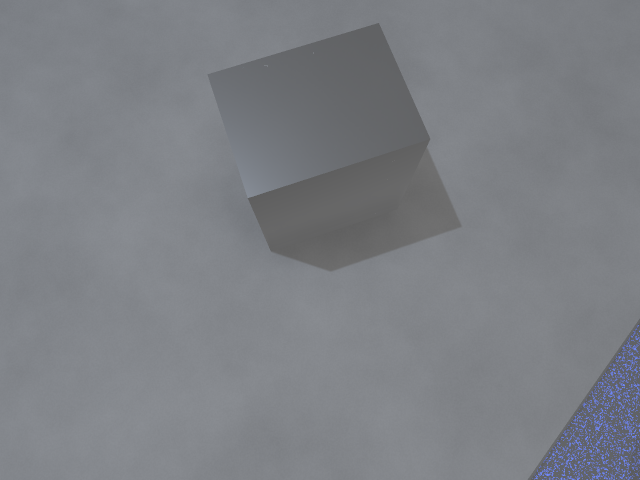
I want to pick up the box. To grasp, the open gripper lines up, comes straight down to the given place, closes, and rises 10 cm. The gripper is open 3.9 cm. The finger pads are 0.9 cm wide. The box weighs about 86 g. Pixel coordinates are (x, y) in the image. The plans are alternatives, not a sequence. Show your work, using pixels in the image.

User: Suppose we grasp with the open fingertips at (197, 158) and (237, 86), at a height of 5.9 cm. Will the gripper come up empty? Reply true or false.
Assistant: Way in: clear.
The fingers overlap it by 2.6 cm from their tips.
They meet a corner or a slope.
That's too steep for friction to hold.
Answer: true

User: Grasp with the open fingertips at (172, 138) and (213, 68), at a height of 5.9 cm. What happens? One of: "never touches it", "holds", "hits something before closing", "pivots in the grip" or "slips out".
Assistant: Way in: clear.
Between the pads: nothing. They close 0.8 cm to the side of it.
Answer: never touches it
